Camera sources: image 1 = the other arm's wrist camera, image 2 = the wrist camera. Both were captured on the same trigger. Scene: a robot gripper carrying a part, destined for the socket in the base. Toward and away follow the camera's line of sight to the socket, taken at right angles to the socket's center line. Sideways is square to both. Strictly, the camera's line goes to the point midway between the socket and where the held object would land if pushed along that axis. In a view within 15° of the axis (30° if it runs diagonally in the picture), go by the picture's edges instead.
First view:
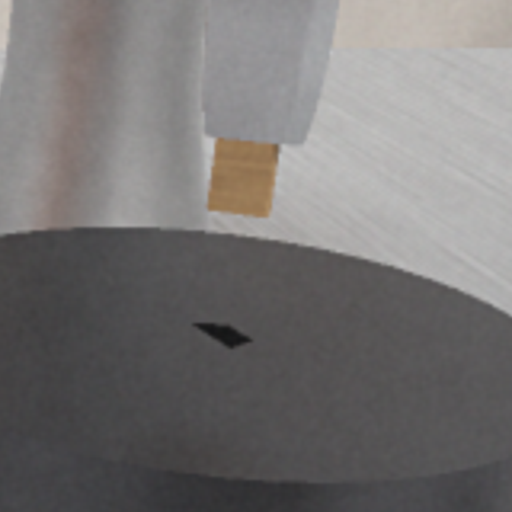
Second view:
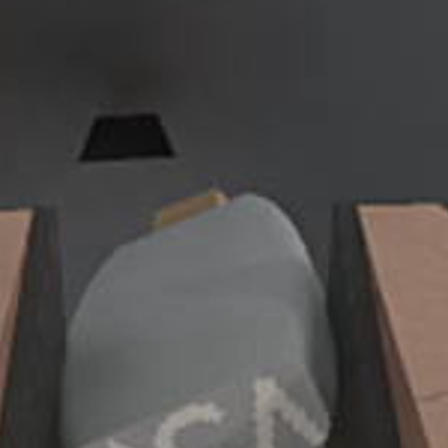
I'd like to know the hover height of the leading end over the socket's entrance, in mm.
18.1 mm

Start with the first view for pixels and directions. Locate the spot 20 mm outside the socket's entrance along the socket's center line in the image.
(245, 191)

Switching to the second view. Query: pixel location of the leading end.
(193, 219)

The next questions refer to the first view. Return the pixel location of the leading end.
(243, 214)

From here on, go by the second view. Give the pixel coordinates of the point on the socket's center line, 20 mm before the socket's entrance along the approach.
(160, 205)

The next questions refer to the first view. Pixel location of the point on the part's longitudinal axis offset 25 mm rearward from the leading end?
(270, 17)

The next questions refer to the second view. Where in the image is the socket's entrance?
(126, 137)

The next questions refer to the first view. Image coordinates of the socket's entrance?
(225, 334)

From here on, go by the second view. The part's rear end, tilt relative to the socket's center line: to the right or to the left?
left

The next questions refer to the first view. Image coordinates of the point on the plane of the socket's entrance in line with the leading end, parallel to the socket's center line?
(224, 344)

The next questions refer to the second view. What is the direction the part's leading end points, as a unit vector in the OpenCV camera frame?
[-0.08, -0.09, 0.99]

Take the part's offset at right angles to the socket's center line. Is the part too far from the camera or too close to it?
Too far from the camera, by 3.4 mm.

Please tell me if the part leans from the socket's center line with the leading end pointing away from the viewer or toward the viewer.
away

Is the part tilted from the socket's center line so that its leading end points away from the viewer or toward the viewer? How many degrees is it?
away, 11°

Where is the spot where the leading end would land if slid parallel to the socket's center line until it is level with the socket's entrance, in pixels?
(159, 156)

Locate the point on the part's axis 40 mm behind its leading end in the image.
(198, 397)

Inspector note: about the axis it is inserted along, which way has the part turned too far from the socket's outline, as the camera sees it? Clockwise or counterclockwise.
counterclockwise

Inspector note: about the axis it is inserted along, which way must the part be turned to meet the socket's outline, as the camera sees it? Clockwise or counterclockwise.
clockwise
